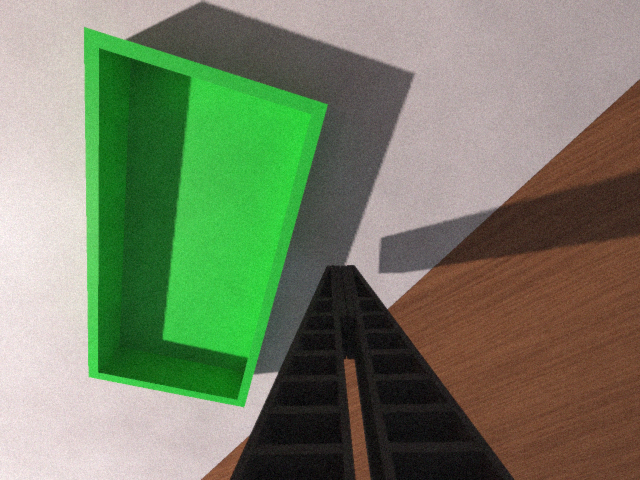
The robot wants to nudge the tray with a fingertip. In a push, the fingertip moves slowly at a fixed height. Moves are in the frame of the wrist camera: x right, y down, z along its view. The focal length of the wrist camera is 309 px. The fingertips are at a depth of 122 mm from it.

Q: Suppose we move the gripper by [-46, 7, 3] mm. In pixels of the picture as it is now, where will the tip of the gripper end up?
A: [225, 300]

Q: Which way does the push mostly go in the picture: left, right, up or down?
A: left

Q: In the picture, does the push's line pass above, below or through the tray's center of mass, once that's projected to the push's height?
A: Below it

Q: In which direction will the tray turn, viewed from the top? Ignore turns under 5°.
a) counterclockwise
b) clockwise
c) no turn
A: b

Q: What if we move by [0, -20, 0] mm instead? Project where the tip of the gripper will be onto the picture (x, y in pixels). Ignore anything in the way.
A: [340, 233]

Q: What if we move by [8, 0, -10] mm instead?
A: [365, 287]

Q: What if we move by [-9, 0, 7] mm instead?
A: [318, 281]

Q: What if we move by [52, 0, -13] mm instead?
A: [491, 289]

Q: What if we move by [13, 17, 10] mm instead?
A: [368, 320]
